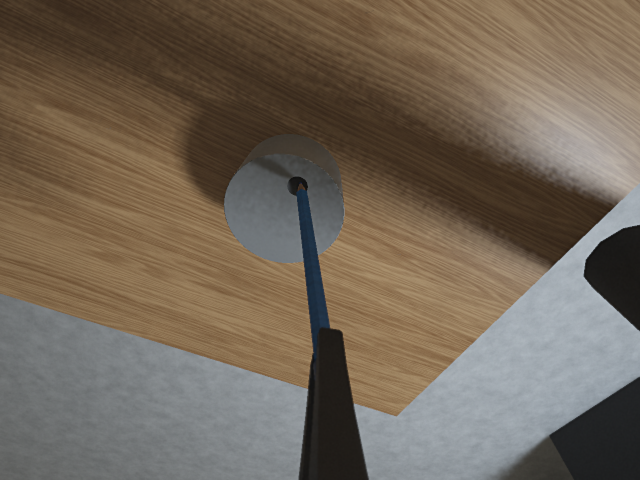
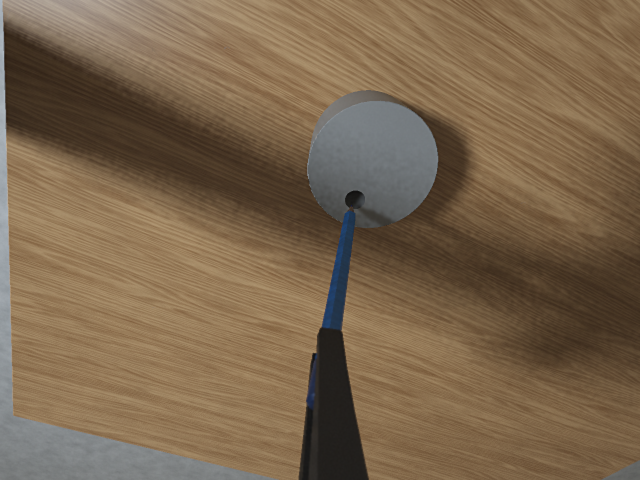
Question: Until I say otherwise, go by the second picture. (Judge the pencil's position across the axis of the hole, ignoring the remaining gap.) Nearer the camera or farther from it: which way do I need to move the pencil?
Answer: Nearer the camera.

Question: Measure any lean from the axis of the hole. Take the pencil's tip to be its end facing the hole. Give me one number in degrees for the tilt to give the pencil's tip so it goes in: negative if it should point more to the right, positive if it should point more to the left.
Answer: +6°

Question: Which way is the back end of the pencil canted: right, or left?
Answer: It's canted left.

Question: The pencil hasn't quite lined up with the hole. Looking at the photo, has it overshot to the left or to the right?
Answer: It has overshot to the left.

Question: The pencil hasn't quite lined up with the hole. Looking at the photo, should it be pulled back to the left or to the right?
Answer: It should be pulled back to the right.

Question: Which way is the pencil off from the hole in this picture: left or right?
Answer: left

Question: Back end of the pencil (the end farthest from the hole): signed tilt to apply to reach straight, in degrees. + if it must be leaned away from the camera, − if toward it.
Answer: 5°

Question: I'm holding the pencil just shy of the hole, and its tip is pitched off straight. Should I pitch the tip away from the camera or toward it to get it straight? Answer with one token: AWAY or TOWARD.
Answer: TOWARD
